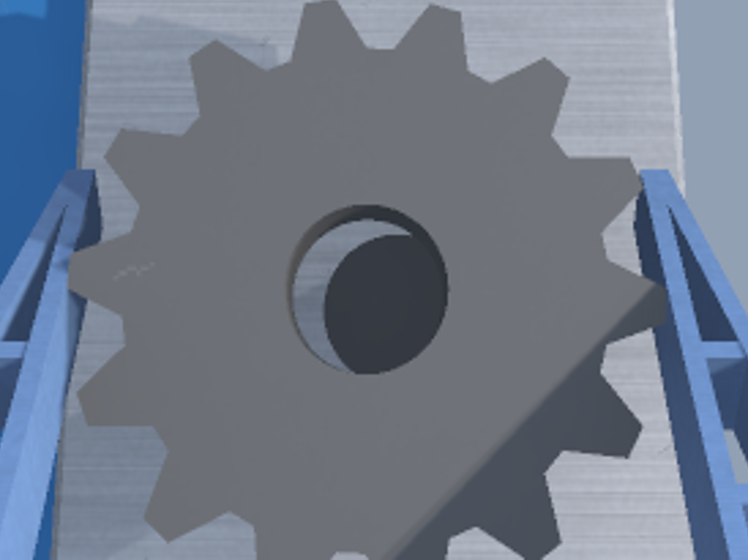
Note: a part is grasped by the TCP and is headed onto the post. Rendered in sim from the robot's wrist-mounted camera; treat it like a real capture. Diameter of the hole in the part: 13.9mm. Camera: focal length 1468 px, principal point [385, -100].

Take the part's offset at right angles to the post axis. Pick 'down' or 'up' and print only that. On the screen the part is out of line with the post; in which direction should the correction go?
down
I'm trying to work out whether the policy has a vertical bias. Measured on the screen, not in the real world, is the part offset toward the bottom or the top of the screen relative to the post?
Top
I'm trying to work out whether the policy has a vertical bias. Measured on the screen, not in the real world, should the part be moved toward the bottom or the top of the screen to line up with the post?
Bottom
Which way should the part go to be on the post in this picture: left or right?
right
